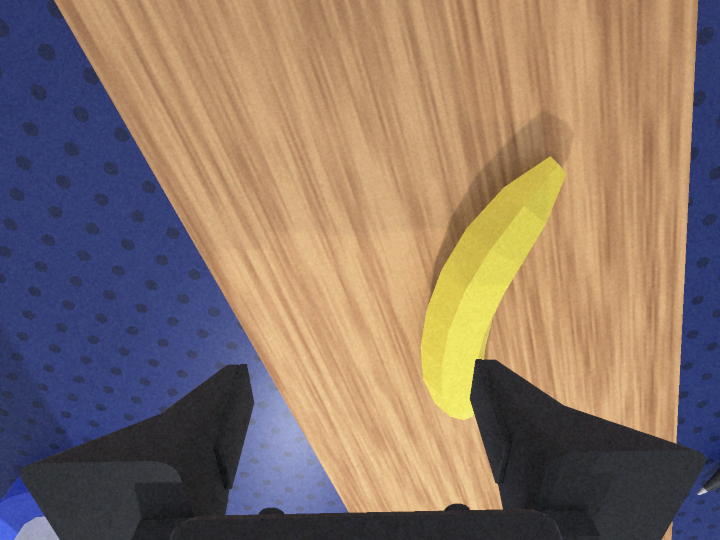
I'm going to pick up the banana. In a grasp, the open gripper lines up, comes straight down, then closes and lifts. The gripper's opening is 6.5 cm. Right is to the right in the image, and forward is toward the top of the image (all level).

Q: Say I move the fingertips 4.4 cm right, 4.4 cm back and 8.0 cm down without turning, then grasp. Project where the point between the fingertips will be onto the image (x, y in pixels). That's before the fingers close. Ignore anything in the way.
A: [446, 331]

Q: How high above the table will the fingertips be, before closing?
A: 0.8 cm

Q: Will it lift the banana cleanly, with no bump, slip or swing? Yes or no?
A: Yes
